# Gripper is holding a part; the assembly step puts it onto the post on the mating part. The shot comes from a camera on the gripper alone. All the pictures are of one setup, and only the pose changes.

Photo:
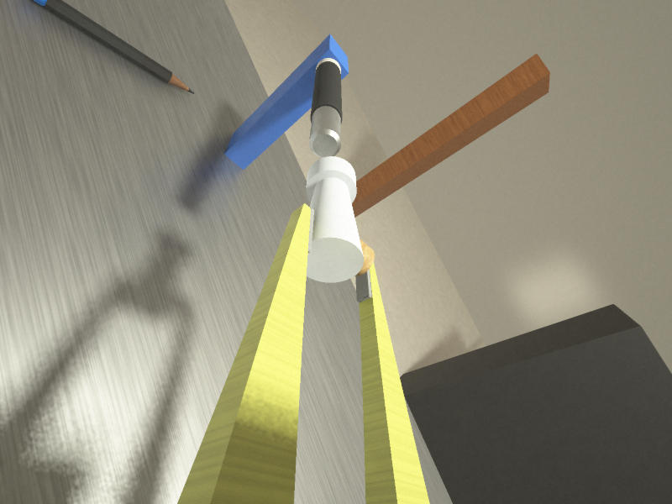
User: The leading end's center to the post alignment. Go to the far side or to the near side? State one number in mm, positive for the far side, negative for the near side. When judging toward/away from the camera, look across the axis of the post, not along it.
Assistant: -2.2
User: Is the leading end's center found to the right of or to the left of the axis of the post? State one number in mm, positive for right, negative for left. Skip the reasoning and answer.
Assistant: +3.9
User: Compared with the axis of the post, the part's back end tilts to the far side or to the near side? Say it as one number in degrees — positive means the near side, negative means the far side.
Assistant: -0.1
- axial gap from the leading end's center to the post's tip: 27.6 mm

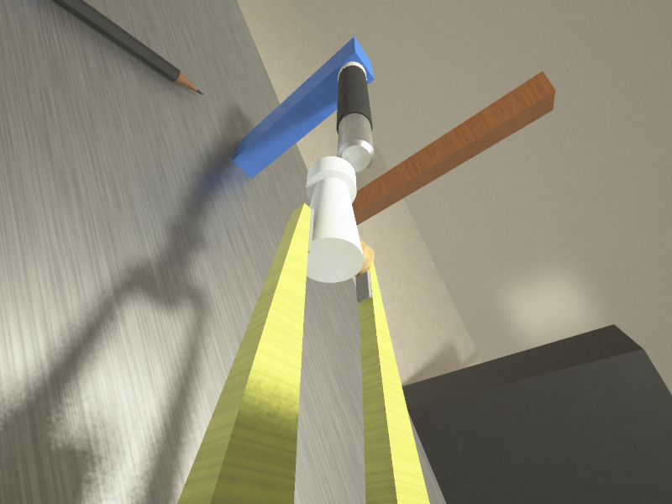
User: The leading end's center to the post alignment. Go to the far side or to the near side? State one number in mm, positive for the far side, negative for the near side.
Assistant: -10.1
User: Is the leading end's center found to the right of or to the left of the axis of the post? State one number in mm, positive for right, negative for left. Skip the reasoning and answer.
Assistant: -11.9
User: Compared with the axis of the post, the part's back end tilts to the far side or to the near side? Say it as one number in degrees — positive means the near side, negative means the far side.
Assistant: -1.4
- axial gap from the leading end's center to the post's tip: 0.5 mm

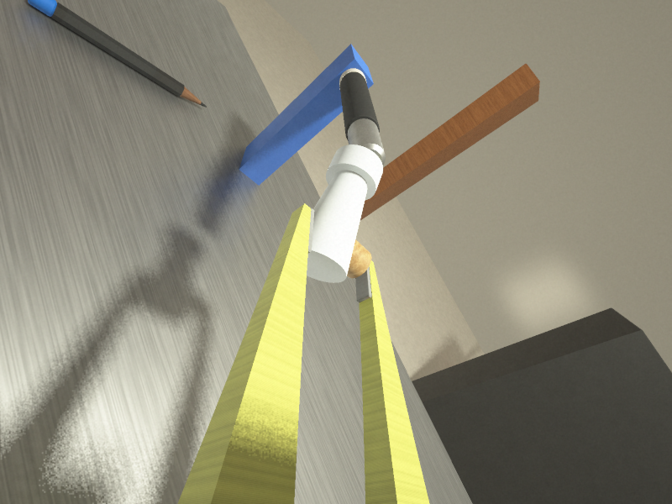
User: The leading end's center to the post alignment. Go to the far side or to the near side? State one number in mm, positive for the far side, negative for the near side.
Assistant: +6.7
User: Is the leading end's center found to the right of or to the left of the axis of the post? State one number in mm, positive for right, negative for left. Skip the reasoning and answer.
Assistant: -5.1
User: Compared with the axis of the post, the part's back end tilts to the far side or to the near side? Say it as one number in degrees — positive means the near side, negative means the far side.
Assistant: -12.1
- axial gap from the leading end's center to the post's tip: 12.1 mm

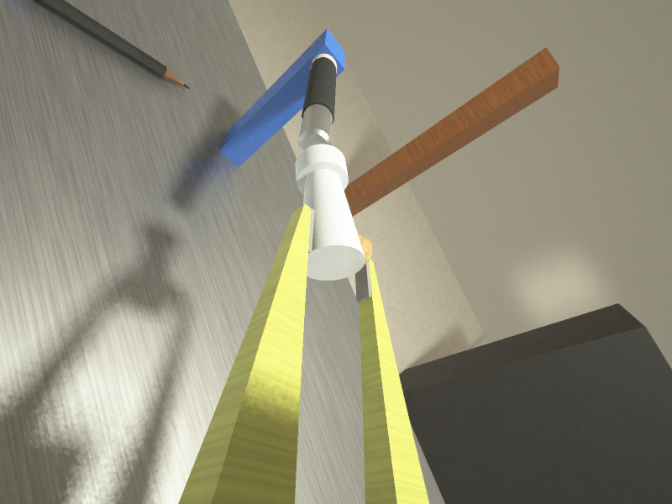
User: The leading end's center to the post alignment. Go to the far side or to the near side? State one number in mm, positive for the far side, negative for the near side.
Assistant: +4.7
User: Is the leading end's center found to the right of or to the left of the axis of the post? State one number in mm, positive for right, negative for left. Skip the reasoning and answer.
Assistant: +4.0
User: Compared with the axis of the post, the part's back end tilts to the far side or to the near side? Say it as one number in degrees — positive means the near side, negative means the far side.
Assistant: -8.3
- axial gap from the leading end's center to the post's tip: 24.5 mm

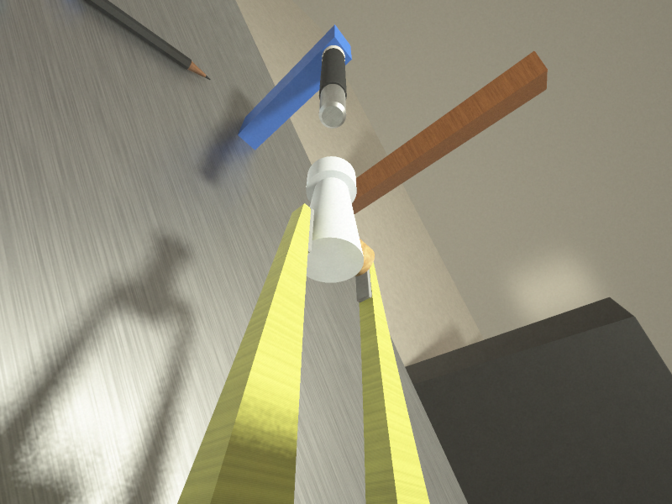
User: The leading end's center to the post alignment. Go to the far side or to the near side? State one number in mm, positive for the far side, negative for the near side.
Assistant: 0.0
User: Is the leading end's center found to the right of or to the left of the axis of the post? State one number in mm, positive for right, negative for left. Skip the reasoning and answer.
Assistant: 0.0
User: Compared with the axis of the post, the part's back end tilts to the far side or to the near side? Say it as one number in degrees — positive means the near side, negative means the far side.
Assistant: 0.0
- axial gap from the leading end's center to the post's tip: 69.9 mm

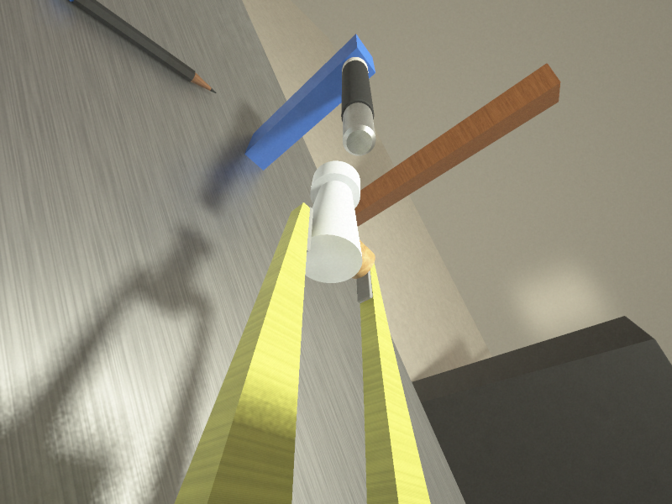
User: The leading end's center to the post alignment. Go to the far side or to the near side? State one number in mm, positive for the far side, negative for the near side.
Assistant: -9.4
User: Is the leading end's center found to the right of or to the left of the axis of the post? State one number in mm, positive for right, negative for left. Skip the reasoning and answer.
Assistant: -12.2
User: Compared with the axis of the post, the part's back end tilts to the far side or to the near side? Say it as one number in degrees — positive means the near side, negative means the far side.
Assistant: +2.2
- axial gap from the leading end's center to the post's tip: 23.5 mm

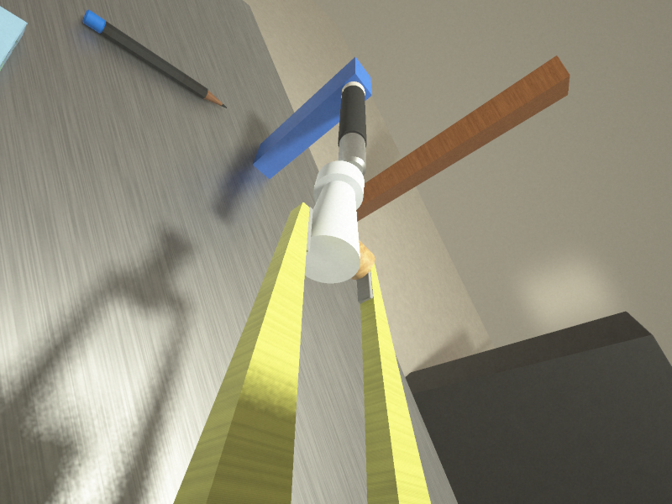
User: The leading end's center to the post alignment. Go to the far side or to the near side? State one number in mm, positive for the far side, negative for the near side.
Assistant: +17.5
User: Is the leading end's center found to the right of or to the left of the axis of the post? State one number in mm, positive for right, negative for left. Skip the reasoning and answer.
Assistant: -6.2
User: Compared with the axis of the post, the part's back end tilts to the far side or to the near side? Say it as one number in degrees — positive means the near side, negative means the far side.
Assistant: +3.5
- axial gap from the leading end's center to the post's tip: 37.5 mm

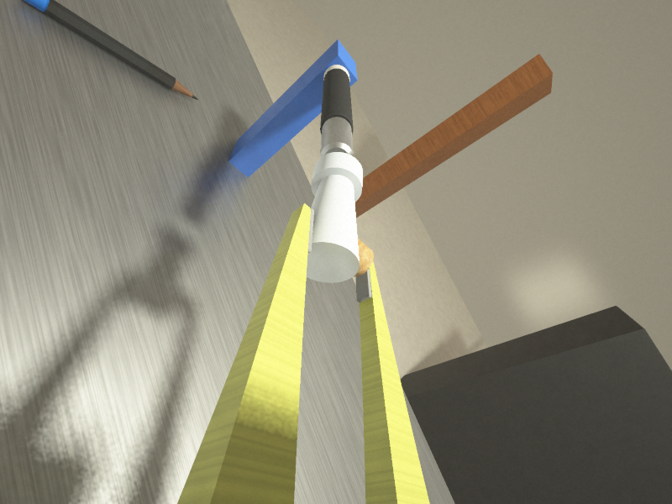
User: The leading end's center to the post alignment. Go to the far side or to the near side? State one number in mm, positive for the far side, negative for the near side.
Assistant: +2.3
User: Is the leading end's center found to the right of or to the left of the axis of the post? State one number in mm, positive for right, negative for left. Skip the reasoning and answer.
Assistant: +0.9
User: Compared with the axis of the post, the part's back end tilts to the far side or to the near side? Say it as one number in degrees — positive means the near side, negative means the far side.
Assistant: -4.5
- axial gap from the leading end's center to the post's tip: 16.3 mm
